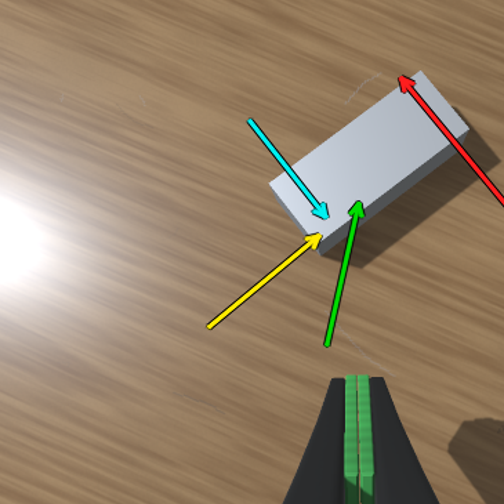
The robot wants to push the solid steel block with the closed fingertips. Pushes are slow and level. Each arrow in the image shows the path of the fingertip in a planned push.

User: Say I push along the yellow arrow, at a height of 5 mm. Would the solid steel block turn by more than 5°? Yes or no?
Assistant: No
